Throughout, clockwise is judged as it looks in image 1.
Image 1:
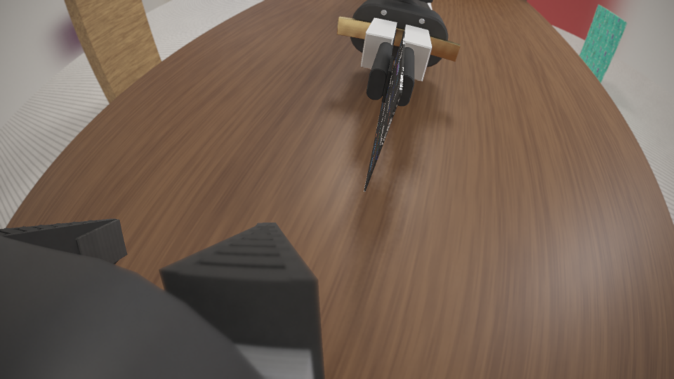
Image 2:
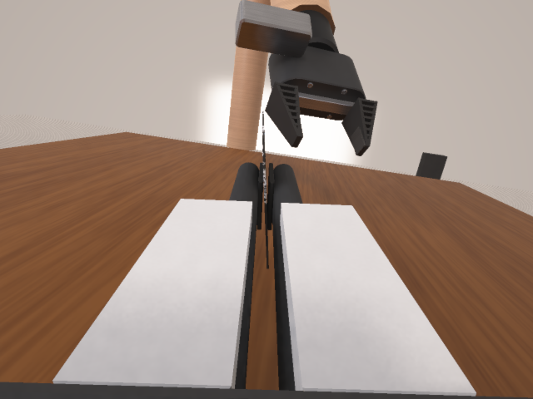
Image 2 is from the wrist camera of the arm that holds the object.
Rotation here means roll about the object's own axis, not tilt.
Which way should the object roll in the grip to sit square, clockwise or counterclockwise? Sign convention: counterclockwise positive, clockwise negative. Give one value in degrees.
+4
